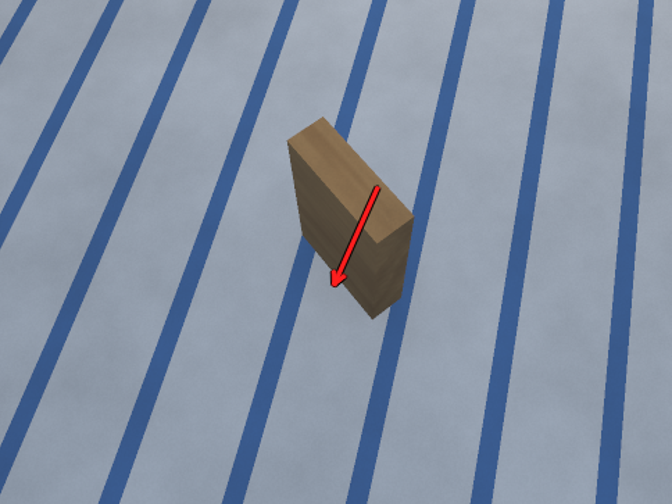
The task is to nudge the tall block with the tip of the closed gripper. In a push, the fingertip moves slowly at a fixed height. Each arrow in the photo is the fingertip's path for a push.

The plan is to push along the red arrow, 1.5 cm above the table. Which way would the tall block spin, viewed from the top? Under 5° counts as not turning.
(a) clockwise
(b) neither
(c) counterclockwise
c
